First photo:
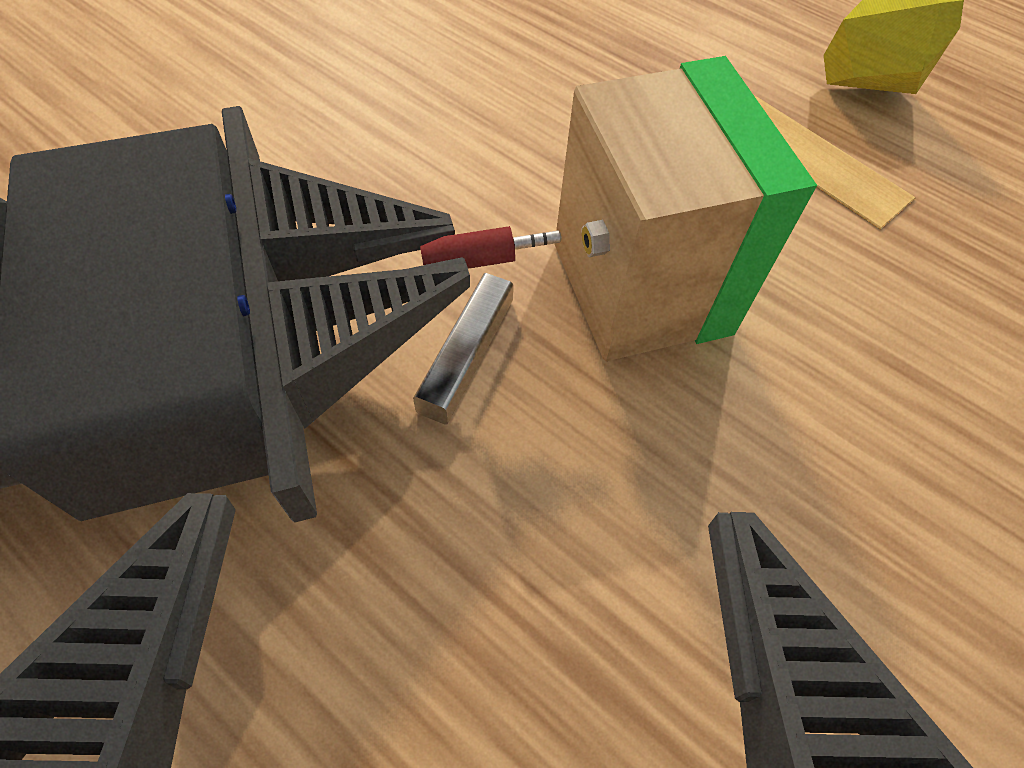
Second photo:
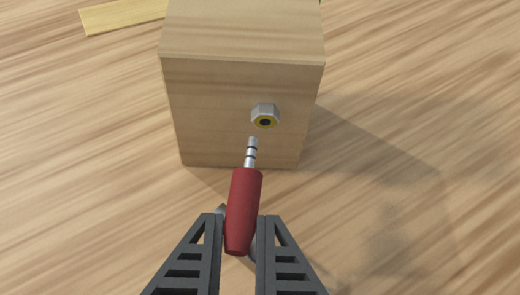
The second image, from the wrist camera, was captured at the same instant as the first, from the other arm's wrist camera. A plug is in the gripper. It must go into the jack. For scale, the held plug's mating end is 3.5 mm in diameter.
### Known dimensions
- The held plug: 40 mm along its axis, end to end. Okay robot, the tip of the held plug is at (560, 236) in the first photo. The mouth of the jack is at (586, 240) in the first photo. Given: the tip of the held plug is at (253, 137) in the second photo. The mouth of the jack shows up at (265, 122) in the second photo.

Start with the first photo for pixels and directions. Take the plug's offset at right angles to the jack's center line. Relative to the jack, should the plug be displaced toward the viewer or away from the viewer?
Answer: Toward the viewer
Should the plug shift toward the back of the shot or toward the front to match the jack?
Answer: Toward the front
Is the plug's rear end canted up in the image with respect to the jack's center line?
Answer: Yes
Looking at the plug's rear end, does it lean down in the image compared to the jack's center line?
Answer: No
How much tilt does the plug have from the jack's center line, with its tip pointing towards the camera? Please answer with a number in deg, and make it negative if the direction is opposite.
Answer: +7
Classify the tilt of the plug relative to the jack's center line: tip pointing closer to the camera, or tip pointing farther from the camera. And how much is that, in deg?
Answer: 7° closer
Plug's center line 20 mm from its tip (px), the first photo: (491, 247)
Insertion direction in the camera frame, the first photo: [0.96, -0.23, 0.17]
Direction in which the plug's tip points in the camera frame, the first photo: [0.98, -0.17, 0.06]
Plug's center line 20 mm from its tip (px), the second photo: (245, 191)
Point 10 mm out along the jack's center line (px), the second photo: (265, 145)
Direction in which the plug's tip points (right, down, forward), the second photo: [0.12, -0.86, 0.50]
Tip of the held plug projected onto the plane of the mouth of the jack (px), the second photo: (254, 122)
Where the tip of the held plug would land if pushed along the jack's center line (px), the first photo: (581, 231)
